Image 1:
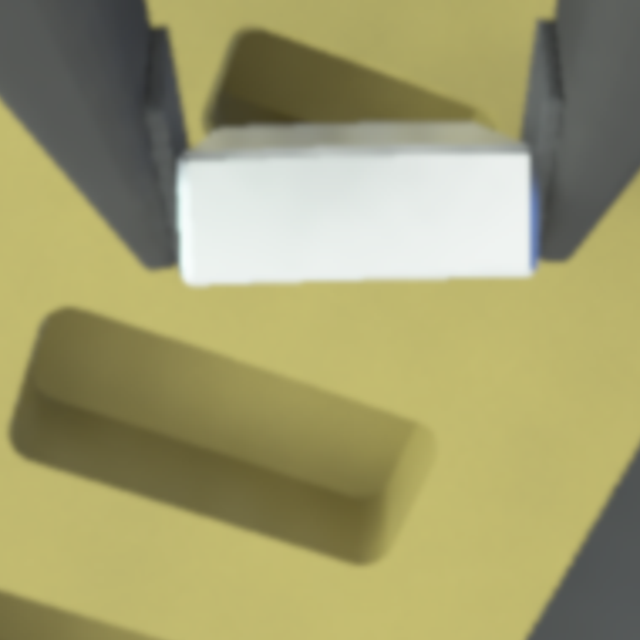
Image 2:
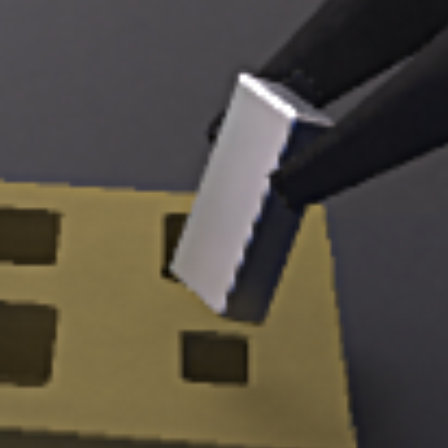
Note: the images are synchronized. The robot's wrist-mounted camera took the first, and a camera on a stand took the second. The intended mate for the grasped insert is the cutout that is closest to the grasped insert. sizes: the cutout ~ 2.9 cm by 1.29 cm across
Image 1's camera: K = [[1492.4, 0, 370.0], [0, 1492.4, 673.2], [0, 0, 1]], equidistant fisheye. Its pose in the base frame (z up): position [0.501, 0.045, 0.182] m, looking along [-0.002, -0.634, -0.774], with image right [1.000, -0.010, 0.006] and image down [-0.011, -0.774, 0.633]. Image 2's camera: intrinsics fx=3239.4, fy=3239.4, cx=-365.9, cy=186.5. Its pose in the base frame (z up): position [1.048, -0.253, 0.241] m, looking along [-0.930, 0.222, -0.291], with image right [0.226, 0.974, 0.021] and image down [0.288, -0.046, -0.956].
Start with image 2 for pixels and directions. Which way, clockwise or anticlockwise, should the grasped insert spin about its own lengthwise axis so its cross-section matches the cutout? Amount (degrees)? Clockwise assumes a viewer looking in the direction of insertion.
Clockwise, 22.7 degrees

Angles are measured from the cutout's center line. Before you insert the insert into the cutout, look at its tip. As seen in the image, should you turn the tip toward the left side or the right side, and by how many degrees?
The right side, 15.2 degrees

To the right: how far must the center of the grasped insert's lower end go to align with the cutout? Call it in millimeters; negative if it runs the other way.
1.2

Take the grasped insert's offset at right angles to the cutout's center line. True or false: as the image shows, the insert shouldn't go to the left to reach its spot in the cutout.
True

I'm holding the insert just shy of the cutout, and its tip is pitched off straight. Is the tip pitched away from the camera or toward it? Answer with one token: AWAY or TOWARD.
TOWARD

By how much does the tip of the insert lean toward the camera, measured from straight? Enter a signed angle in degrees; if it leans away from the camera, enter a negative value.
4.9°
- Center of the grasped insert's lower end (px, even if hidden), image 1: (347, 172)
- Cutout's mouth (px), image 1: (352, 125)
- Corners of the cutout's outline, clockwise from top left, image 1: (243, 23), (502, 121), (454, 223), (202, 132)
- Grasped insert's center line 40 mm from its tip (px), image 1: (359, 211)
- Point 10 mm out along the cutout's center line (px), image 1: (351, 156)
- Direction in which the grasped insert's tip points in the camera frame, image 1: [-0.04, -0.40, 0.92]
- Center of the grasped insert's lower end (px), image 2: (214, 299)
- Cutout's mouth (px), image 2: (216, 357)
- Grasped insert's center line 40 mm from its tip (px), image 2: (285, 106)
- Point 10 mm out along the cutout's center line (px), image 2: (220, 308)
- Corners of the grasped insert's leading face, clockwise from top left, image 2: (171, 273), (208, 282), (258, 326), (220, 317)
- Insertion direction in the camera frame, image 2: [-0.02, 0.96, 0.29]
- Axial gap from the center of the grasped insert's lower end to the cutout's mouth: 11.7 mm
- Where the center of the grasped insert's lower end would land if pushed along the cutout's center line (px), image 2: (210, 356)
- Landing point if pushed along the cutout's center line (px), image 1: (348, 134)

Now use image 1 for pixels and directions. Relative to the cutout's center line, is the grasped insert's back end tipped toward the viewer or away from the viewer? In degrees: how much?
Toward, 15.9 degrees

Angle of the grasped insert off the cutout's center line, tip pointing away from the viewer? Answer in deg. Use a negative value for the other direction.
15.9

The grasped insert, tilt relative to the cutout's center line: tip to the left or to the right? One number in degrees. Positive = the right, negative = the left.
-1.4
